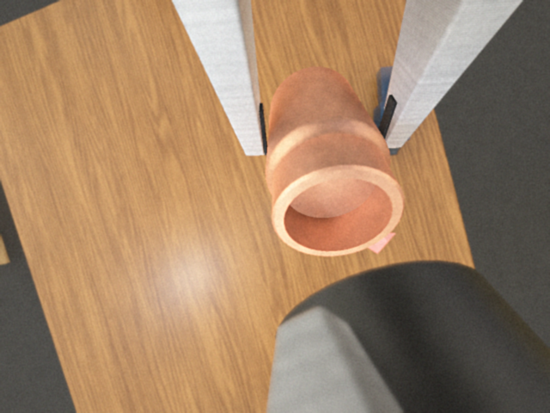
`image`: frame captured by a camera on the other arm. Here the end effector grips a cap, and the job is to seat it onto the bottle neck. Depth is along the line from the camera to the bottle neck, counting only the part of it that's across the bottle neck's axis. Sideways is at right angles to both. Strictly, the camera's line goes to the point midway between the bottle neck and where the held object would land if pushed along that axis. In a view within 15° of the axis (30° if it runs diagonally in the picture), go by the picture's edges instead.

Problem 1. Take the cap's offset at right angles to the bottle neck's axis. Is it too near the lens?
No
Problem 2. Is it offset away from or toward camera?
Away
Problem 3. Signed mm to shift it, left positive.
2 mm
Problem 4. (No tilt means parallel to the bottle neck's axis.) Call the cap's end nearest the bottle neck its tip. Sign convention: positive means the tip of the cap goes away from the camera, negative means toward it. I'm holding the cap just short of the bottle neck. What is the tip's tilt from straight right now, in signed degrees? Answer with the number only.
2
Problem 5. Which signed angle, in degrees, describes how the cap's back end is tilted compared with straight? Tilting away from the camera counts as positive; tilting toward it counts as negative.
-2°
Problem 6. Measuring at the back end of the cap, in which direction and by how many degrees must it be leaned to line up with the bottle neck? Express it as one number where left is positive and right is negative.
+9°
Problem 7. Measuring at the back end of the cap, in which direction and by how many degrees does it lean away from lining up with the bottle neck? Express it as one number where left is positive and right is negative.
-9°
